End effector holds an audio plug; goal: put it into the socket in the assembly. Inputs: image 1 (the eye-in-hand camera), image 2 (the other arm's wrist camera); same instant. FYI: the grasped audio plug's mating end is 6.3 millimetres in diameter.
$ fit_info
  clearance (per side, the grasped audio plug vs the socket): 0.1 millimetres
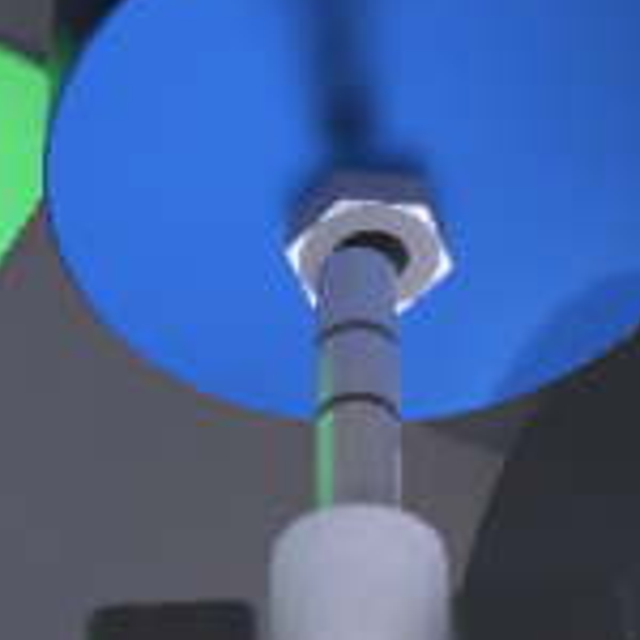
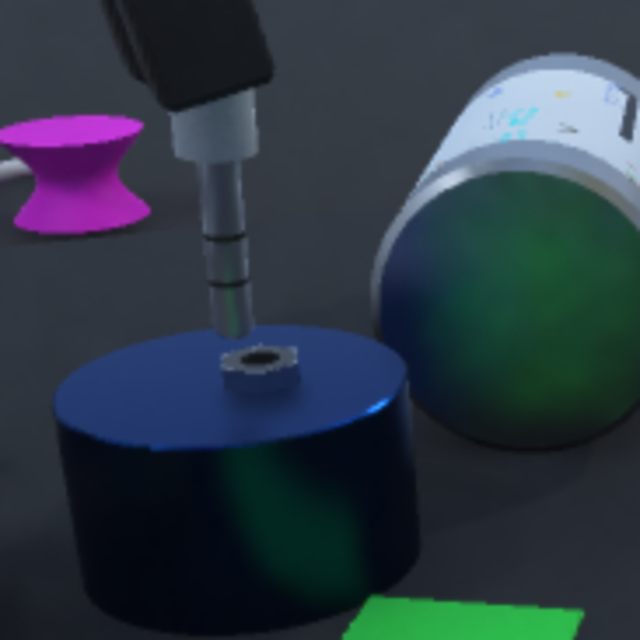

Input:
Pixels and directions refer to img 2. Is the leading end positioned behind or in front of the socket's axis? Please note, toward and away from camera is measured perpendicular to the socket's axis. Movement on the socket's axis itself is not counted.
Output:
In front

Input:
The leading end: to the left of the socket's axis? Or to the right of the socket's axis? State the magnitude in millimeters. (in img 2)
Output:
Left, 3.6 mm

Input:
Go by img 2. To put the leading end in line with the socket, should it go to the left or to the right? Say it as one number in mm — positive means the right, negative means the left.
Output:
3.6

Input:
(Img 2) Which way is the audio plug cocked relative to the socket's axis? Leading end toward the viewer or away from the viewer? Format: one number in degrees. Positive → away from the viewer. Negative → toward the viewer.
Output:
2

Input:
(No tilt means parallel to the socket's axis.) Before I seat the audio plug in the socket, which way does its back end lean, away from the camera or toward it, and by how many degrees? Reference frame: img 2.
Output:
Toward the camera, by 2 degrees.
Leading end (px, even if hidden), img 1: (356, 268)
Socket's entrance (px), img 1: (369, 259)
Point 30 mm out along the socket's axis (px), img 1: (389, 533)
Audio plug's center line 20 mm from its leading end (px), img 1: (357, 455)
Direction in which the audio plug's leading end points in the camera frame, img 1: [0.06, -0.80, 0.59]
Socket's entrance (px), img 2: (259, 358)
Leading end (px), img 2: (233, 334)
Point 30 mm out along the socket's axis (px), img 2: (238, 178)
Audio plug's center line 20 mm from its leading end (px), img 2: (222, 214)
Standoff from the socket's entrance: 5.2 mm
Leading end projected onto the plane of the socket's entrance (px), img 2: (237, 364)
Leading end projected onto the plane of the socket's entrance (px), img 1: (353, 224)
